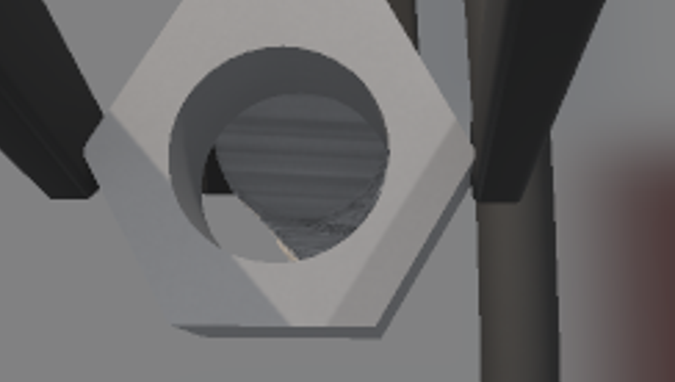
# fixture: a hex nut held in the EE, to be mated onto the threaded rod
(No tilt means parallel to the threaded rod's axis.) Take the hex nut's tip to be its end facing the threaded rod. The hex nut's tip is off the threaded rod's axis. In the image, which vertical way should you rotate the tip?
Up
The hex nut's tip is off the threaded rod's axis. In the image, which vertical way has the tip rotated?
Down
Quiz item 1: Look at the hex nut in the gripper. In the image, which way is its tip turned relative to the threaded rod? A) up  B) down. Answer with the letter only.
B
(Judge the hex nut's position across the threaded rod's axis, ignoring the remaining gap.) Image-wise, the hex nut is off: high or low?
Low
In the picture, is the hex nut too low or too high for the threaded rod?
It's too low in the picture.
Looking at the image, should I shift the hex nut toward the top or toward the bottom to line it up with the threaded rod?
Shift it toward the top of the image.
